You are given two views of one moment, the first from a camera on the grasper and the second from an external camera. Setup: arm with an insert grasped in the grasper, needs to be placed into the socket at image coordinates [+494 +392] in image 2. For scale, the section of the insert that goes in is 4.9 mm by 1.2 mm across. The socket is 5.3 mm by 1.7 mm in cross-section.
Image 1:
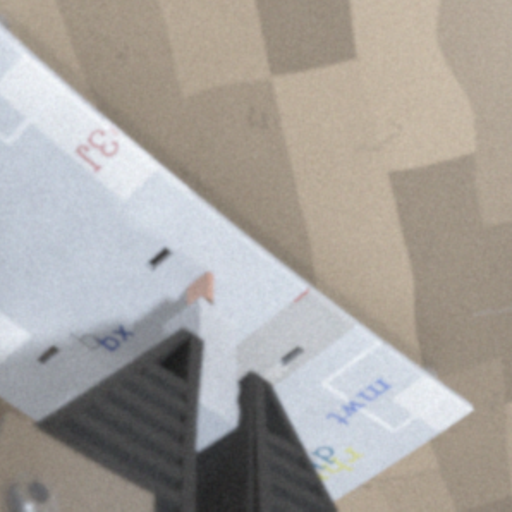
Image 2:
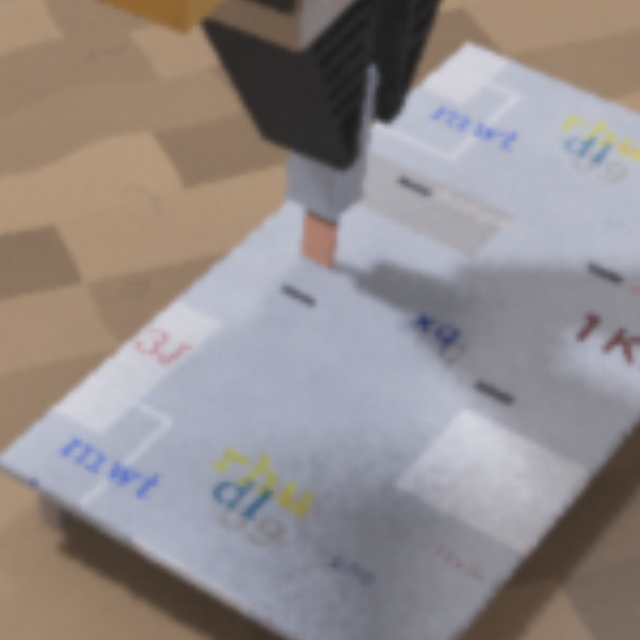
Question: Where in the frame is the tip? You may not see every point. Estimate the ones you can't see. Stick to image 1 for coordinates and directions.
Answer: [200, 280]
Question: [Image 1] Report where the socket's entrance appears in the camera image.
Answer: [48, 355]
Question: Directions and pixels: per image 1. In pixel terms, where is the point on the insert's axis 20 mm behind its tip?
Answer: [198, 366]
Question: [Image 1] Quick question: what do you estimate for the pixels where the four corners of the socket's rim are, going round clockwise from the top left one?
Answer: [36, 359], [53, 345], [60, 350], [43, 364]
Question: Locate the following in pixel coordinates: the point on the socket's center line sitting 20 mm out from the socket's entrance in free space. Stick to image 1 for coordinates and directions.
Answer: [24, 436]
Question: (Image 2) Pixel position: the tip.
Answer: [317, 260]
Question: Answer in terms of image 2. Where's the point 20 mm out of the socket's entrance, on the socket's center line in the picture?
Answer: [511, 275]
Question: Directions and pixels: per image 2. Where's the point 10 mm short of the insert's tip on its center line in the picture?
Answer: [323, 202]
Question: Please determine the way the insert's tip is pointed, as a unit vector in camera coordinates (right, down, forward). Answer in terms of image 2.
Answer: [-0.04, 0.84, 0.55]
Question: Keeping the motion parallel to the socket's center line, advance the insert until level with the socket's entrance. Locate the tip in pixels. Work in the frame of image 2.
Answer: [317, 261]
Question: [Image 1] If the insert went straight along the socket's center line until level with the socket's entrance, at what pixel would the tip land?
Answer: [200, 279]
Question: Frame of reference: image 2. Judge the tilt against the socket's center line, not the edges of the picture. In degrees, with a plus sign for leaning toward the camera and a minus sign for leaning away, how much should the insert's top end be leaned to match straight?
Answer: +2°
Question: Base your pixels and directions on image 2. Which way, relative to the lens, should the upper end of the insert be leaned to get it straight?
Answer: Toward the lens
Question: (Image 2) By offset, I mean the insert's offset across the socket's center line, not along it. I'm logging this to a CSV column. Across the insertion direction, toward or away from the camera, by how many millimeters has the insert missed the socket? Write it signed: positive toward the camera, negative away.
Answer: -21.9
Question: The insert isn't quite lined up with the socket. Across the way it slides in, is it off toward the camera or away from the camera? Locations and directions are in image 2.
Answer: away
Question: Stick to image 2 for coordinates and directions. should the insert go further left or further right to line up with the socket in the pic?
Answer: further right
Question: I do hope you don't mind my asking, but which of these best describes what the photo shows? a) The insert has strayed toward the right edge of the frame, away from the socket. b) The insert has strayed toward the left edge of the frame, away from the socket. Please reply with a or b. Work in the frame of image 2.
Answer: b
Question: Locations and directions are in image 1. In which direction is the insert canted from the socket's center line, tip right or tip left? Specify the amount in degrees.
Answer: 2 degrees left
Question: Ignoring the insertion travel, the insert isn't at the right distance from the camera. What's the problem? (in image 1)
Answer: It's too close to the camera.
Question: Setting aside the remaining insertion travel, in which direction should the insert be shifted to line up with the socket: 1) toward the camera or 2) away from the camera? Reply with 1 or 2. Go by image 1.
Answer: 2
